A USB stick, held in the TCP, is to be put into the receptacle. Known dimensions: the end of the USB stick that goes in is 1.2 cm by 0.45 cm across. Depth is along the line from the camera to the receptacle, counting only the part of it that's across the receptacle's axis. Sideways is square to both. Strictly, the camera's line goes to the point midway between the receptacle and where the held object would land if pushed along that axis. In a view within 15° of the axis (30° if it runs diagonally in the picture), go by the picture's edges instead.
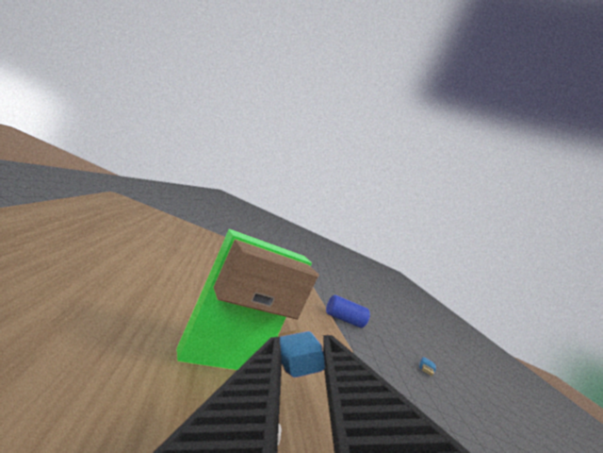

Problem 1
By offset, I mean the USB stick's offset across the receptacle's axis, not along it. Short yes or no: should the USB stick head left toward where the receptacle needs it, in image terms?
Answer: Yes
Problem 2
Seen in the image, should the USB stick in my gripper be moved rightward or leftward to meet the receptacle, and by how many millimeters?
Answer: Leftward, 2 mm
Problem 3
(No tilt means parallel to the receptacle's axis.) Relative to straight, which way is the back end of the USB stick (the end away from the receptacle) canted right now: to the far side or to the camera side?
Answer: Camera side
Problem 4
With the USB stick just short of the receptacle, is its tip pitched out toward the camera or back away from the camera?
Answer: Back away from the camera
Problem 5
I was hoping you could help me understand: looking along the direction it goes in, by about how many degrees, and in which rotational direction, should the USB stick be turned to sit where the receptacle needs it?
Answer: 29° clockwise
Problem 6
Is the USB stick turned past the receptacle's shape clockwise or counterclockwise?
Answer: counterclockwise
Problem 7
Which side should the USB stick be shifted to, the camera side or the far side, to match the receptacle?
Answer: The camera side, 2 mm.
